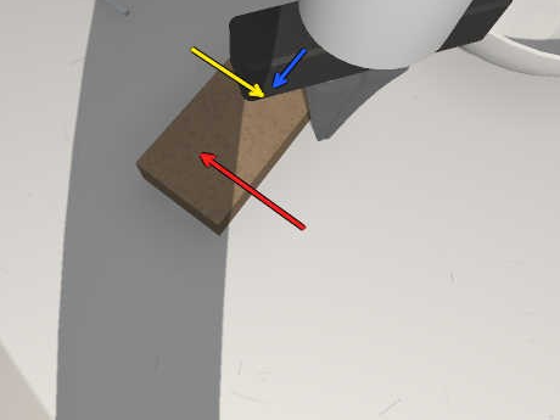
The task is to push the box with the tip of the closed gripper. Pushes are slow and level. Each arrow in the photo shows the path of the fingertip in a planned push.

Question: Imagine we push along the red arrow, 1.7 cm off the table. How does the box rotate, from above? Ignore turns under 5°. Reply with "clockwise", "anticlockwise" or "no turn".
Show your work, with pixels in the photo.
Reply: The push goes from (302, 227) to (202, 155).
In the photo, it goes mostly left.
The center of mass is at (237, 128).
The push's line passes below the center of mass.
Pushing left, below the center of mass, turns it clockwise.
Answer: clockwise
